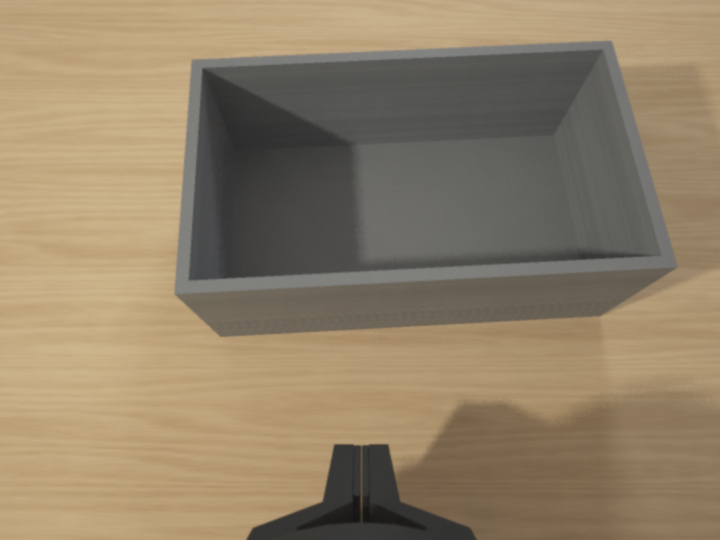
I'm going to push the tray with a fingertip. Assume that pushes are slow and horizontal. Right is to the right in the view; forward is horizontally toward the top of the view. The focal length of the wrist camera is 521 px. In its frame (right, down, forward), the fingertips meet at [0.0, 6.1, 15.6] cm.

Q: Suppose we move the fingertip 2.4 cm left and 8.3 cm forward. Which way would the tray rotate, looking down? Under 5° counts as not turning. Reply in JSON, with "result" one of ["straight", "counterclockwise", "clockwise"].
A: {"result": "clockwise"}
